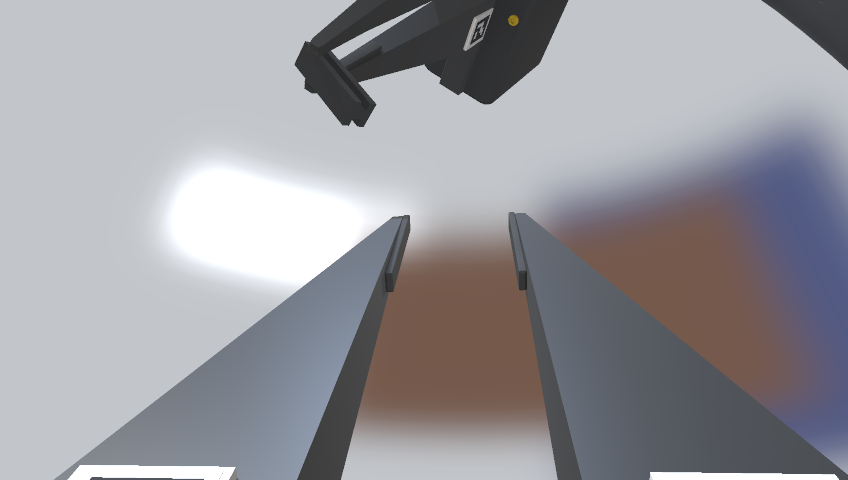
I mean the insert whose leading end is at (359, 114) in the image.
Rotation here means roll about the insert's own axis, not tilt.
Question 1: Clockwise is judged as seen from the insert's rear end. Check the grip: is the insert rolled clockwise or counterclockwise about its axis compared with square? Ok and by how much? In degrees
20° counterclockwise

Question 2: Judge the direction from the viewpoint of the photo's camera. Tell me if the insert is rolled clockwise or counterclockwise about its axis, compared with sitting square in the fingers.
clockwise

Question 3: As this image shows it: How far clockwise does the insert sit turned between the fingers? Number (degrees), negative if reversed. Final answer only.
20
